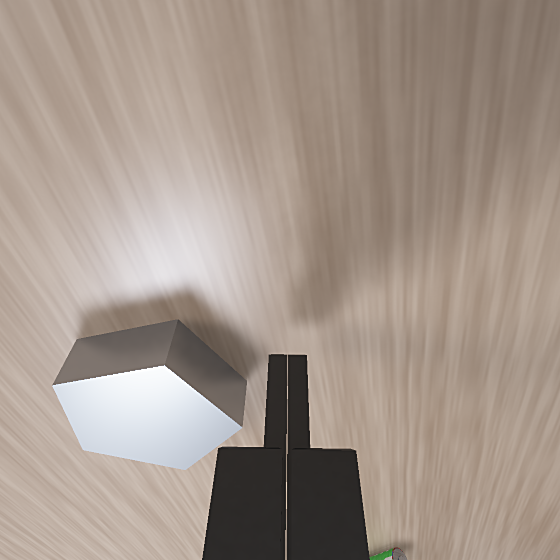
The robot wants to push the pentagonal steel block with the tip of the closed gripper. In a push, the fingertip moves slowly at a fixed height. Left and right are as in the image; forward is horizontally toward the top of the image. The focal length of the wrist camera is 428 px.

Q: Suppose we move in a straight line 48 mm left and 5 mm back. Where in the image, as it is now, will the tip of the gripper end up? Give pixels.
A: [139, 376]

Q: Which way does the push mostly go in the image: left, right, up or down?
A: left

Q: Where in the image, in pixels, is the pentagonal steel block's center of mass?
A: [153, 399]

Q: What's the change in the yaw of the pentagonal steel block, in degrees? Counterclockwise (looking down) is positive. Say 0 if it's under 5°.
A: 31

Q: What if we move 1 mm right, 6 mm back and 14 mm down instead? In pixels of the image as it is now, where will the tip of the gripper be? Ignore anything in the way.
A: [289, 349]

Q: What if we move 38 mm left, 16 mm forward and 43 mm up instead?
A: [109, 478]
